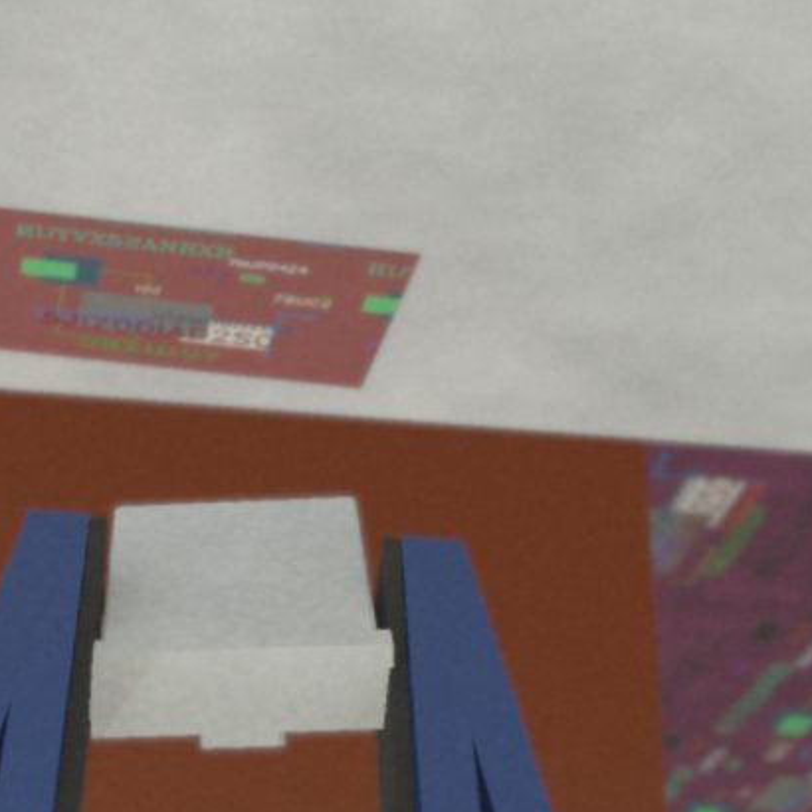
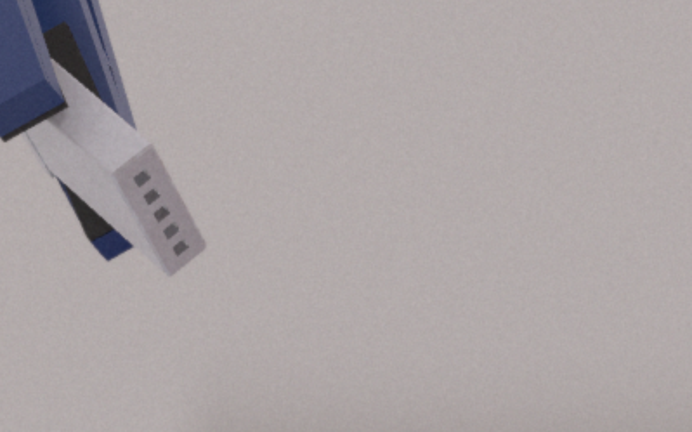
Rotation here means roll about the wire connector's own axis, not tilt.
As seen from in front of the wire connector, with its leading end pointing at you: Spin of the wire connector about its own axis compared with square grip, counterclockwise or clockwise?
clockwise
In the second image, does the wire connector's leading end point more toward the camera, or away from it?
toward
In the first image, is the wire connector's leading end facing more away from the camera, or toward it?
away
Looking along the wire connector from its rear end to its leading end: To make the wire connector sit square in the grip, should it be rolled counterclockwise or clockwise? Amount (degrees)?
clockwise, 6.7°
